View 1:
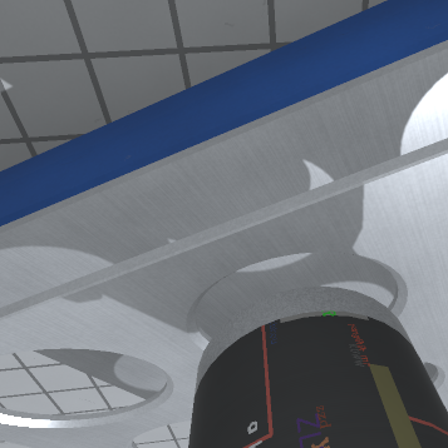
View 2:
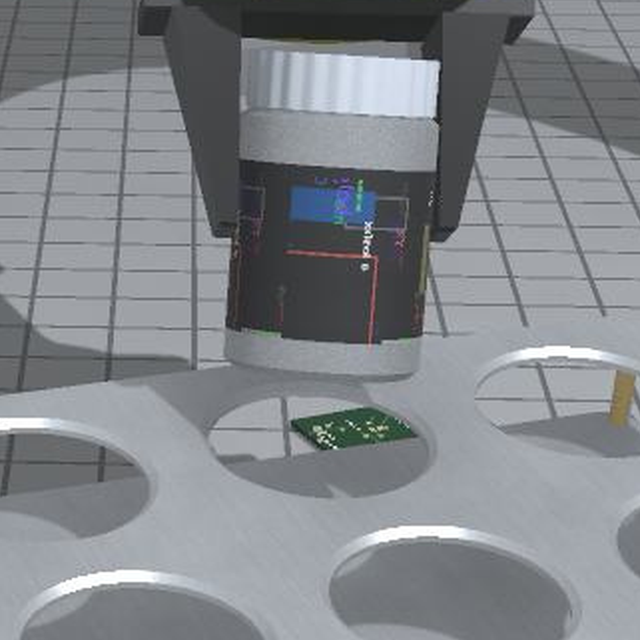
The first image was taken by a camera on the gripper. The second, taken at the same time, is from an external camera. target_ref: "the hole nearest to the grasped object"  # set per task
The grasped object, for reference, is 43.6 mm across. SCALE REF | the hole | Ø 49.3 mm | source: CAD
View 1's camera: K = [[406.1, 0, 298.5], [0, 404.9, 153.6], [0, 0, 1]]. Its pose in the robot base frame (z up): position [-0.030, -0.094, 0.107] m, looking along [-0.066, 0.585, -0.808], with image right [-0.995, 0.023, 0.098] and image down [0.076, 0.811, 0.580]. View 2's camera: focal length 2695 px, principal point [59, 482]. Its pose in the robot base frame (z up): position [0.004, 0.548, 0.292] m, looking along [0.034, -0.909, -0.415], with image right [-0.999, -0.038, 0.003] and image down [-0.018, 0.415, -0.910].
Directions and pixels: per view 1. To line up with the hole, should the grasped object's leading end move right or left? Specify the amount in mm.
0.3 mm right
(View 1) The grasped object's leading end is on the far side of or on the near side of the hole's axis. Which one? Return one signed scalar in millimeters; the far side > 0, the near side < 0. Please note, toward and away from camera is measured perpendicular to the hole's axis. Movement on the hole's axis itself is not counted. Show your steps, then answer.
View 1: leading end at [305, 367], hole at [300, 318]
View 2: leading end at [320, 370], hole at [319, 437]
Let g be the gap along the axis, d the offset away from view 1's camera, and s the offset to the right in view 1
s ≈ -0.3 mm
In view 1 it looks 9.6 mm out along the axis: 0.9 g + 0.44 d = 9.6
In view 2 it looks 14.8 mm out along the axis: 0.87 g - 0.48 d + 0.07 s = 14.8
Solving: g = 13.7 mm, d = -6.1 mm
Answer: -6.1
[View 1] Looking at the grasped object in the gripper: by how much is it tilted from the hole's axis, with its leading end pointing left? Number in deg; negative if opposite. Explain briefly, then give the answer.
Leading end at [305, 367]
10 mm back along its center line: [314, 413]
If it were straight, that would be at [313, 423]
The difference has a component of 1.8 px right
At about 5.41 px/mm, that's 1.8 / 5.41 = 0.3 mm
Its rear end leans asin(0.3 / 10) = 2° that way, so its leading end points left
Answer: 2
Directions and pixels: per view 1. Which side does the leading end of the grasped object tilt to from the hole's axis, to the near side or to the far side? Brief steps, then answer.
If it were straight, the grasped object would be seen about 70° from end-on
It's seen about 48° from end-on
Its rear end leans 70 - 48 = 22° to the near side, so its leading end points to the far side
Answer: far side
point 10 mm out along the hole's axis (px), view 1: [306, 360]
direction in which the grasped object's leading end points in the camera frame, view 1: [-0.14, -0.34, 0.93]
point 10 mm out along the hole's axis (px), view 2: [322, 398]
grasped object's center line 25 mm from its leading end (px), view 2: [328, 258]
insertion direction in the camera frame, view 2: [-0.04, 0.86, 0.50]
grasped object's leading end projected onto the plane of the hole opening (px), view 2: [314, 424]
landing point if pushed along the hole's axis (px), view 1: [296, 306]
